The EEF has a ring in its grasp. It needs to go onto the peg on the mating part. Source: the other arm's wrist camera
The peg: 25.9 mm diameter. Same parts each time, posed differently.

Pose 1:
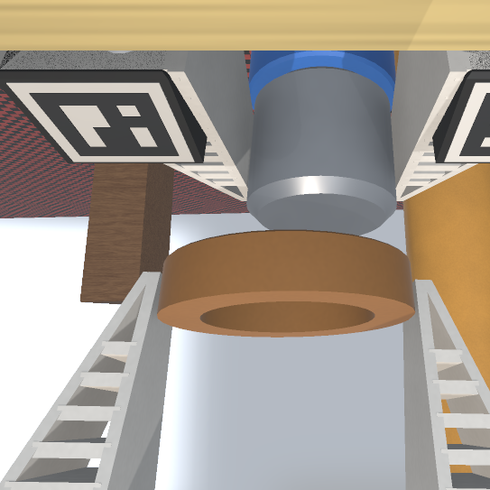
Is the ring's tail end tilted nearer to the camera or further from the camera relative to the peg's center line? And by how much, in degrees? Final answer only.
0°

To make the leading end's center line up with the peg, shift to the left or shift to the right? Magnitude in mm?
Right, 5.3 mm

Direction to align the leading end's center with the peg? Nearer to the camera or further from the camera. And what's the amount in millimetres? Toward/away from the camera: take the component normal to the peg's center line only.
Further, 0.1 mm

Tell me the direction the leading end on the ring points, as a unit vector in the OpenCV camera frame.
[-0.02, -0.89, 0.46]

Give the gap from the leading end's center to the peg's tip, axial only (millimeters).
8.8 mm

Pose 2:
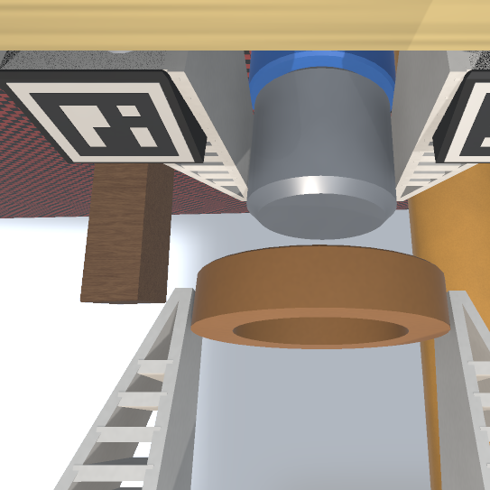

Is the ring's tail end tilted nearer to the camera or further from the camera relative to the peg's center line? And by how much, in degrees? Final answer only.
0°

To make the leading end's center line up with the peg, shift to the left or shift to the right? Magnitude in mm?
0.0 mm

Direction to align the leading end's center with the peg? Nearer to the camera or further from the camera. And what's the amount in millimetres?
Further, 0.1 mm

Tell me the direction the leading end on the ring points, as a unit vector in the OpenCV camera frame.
[0.00, -0.89, 0.46]

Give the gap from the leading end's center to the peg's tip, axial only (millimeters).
10.8 mm

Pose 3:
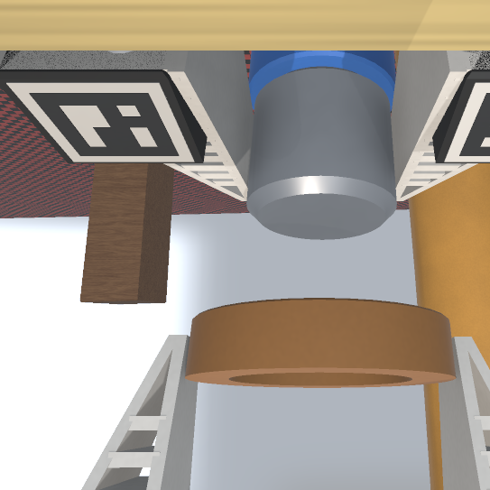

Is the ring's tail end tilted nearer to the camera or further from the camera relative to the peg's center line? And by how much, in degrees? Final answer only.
0°

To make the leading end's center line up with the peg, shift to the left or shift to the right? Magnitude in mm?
0.0 mm

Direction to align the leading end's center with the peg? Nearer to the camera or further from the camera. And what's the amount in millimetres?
0.0 mm

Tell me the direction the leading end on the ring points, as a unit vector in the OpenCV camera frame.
[0.00, -0.89, 0.46]

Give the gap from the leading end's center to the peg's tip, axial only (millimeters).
17.5 mm

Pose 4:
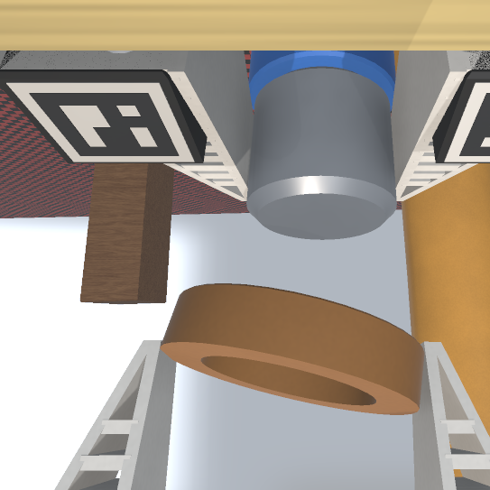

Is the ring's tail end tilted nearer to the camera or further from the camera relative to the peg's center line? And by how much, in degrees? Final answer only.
Nearer, 5°

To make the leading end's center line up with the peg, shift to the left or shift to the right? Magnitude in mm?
Right, 3.3 mm

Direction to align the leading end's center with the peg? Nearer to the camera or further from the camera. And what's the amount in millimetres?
Nearer, 2.2 mm

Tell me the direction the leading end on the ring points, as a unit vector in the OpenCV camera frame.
[0.20, -0.82, 0.53]

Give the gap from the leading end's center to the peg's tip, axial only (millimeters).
17.9 mm

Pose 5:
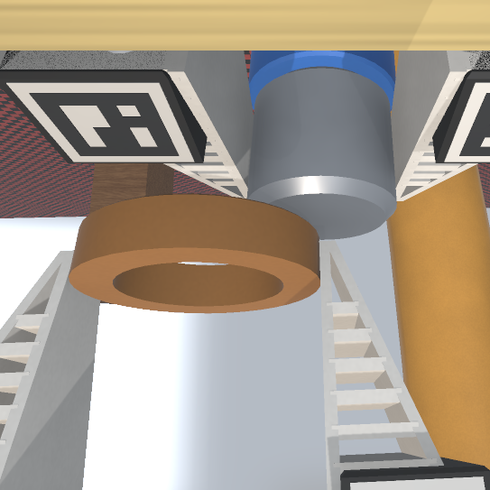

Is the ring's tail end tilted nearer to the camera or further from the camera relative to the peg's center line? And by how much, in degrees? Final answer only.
Nearer, 2°

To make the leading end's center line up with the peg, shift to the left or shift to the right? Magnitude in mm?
Right, 19.6 mm

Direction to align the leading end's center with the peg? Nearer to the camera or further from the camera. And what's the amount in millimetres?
Nearer, 4.0 mm

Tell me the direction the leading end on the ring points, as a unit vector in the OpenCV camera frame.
[-0.04, -0.87, 0.48]

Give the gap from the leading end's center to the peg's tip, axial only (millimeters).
3.5 mm
